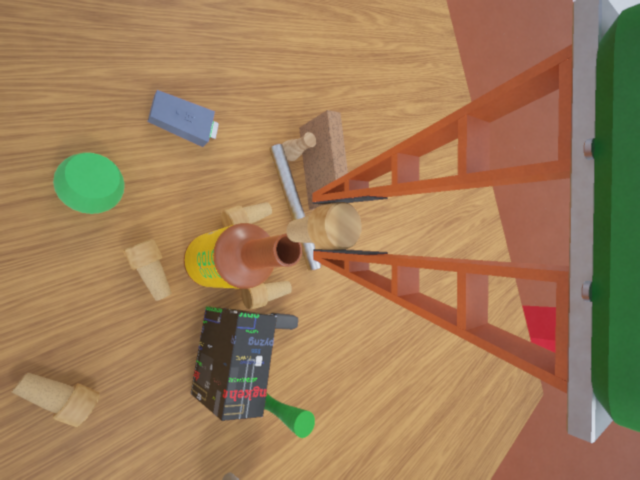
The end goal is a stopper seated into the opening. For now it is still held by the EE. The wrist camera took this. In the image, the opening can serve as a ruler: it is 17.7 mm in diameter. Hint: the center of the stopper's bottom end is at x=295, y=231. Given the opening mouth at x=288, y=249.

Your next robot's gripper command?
Tilt the stopper's rear end 2.7° up in the image, pivoting on its tip. Move the stopper 10.6 mm down in the image and 3.7 mm closer to the camera. Then push it straight in.

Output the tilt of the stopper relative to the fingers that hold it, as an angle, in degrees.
3.7

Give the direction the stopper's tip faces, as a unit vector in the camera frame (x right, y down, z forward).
[-0.59, 0.04, 0.81]

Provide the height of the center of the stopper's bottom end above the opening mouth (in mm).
5.6

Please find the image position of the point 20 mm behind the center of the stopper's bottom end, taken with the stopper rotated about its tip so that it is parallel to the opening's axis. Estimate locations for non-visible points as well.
x=315, y=227

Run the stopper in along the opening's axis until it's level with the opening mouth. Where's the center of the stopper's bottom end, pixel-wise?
x=290, y=232
